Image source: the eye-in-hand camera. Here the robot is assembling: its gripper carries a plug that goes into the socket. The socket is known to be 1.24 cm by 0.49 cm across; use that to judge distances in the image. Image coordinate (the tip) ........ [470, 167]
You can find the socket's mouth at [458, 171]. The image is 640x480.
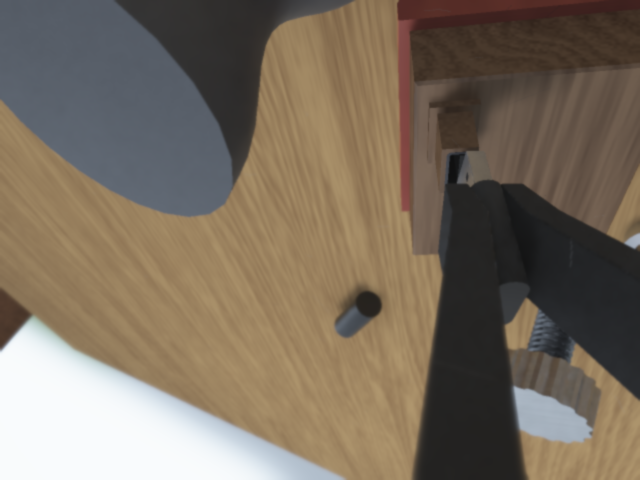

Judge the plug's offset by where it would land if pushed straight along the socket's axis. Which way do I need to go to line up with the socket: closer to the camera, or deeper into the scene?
Deeper into the scene.
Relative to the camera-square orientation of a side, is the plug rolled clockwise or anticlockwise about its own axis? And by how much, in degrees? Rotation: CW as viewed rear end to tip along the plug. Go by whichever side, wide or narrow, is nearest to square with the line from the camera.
21.5° clockwise
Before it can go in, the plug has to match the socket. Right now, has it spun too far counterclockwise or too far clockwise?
clockwise
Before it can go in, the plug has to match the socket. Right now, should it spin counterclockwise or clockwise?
counterclockwise
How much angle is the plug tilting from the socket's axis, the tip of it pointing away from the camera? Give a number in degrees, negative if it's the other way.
0.7
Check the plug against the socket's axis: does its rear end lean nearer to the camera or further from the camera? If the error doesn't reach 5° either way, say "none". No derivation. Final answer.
none
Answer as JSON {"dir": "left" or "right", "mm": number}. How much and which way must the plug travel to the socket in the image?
{"dir": "left", "mm": 3}
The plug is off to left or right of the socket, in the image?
Right
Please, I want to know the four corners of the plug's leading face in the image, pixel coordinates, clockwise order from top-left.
[466, 150], [484, 150], [473, 184], [456, 184]
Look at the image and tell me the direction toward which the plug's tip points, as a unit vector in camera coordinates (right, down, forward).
[0.00, -0.79, 0.62]
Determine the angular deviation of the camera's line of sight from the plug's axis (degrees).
47.2
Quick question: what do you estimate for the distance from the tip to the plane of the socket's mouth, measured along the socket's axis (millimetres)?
2
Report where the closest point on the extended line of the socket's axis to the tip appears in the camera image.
[458, 176]
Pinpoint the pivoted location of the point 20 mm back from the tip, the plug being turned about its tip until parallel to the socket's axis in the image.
[480, 232]
